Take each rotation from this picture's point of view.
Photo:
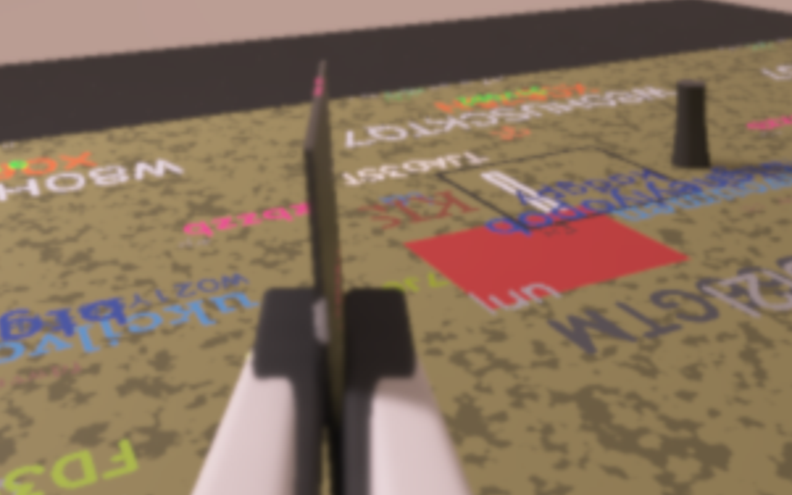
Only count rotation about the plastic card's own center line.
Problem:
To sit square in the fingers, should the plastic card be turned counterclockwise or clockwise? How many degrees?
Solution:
5 degrees clockwise
